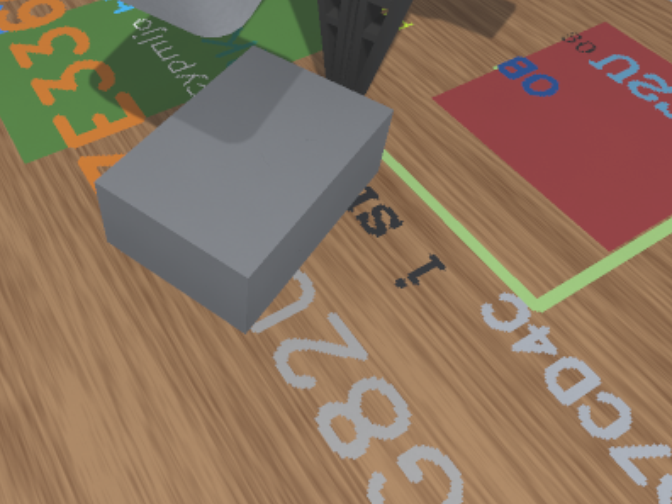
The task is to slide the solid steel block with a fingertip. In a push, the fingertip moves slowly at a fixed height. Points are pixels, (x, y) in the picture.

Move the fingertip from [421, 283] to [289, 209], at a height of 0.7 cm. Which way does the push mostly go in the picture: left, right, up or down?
left

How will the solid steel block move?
It slides along with almost no turn.
